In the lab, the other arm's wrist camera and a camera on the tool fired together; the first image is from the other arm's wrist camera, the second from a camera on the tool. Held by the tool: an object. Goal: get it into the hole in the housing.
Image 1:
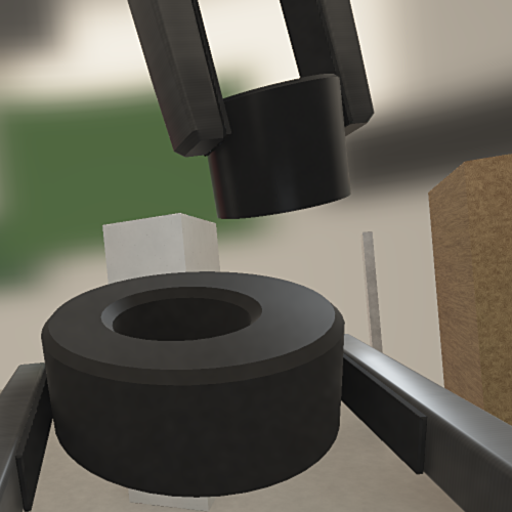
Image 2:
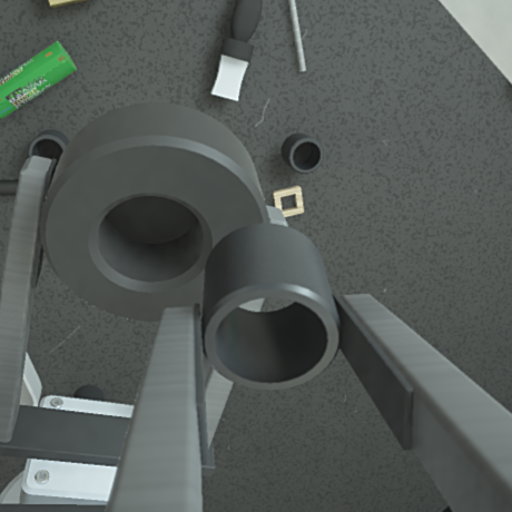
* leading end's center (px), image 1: (281, 204)
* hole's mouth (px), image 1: (179, 309)
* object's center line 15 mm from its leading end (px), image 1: (271, 130)
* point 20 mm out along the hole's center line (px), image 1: (174, 207)
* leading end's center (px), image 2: (263, 274)
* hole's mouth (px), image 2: (151, 246)
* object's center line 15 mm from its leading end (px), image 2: (268, 317)
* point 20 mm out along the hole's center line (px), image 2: (149, 300)
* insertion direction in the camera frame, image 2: [-0.06, -0.59, 0.81]
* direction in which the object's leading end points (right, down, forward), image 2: [0.04, -0.51, 0.86]
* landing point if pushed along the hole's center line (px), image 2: (253, 230)
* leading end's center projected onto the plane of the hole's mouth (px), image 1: (280, 283)

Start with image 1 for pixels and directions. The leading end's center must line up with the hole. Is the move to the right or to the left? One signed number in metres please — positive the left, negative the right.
0.020

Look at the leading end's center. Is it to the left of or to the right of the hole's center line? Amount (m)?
0.020 m right

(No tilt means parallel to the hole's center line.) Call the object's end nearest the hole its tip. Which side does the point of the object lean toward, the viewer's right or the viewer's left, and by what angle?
The viewer's right, 7.6°

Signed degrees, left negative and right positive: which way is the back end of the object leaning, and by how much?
-7.6°

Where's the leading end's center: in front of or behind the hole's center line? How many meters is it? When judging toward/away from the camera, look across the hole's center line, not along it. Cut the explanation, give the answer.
0.016 m behind

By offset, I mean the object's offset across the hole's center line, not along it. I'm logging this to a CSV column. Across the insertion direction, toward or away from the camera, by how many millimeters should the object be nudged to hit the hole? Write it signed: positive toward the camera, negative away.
16

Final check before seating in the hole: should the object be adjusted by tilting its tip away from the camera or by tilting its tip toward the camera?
It should be adjusted by tilting its tip 1.8° away from the camera.

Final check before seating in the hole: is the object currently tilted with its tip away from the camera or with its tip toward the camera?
It is tilted with its tip 1.8° toward the camera.

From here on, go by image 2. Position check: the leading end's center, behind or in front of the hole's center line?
in front

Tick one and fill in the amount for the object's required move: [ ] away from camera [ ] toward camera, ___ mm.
Away from camera, 2 mm

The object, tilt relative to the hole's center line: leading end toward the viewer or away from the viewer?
away
